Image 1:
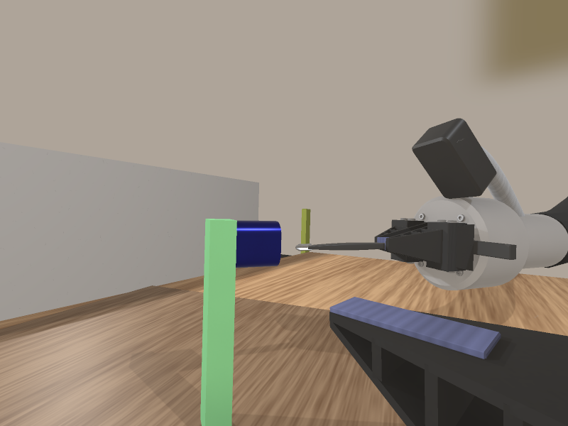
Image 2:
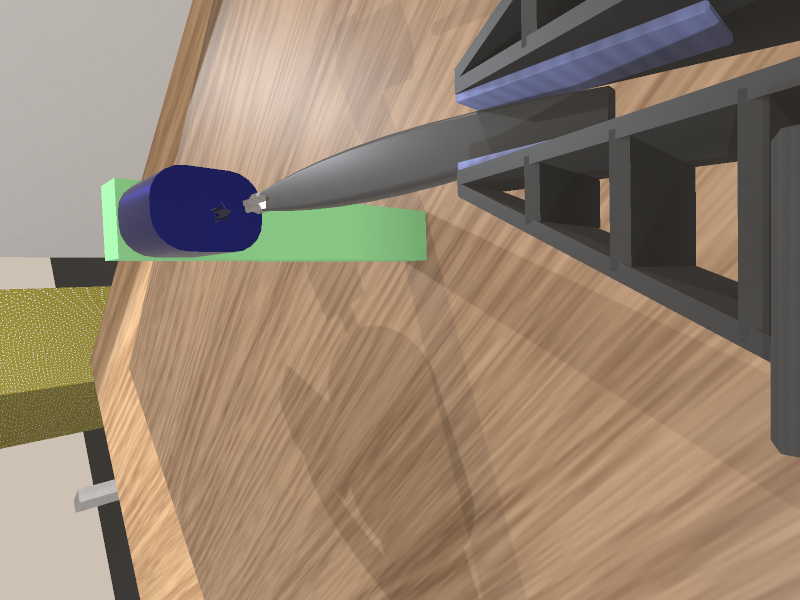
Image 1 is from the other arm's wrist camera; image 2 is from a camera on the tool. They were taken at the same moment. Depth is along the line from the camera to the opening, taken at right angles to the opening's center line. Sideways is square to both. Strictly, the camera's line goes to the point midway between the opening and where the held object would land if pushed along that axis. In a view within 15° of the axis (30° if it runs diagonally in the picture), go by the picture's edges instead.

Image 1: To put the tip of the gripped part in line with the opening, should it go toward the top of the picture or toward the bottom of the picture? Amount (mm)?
0.0 mm
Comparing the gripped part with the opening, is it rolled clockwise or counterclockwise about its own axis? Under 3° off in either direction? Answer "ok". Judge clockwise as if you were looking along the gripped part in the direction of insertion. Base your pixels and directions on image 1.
ok
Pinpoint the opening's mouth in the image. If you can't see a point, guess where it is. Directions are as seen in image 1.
(275, 248)
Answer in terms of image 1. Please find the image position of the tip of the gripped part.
(295, 247)
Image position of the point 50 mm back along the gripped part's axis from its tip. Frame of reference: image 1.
(366, 245)
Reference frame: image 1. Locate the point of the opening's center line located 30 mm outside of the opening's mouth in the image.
(321, 247)
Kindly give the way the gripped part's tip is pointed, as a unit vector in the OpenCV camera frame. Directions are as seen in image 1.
[-0.92, -0.02, -0.38]
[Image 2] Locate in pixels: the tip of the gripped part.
(247, 206)
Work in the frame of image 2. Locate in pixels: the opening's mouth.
(222, 213)
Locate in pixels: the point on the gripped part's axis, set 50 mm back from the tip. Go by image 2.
(413, 160)
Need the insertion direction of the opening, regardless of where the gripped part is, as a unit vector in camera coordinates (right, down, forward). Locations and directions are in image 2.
[-0.69, -0.01, 0.72]
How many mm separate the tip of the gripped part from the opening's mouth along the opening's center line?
12.8 mm
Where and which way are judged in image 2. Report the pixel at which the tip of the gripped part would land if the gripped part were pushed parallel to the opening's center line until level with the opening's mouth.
(222, 213)
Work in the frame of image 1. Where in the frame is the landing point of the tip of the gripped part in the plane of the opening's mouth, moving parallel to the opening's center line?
(275, 248)
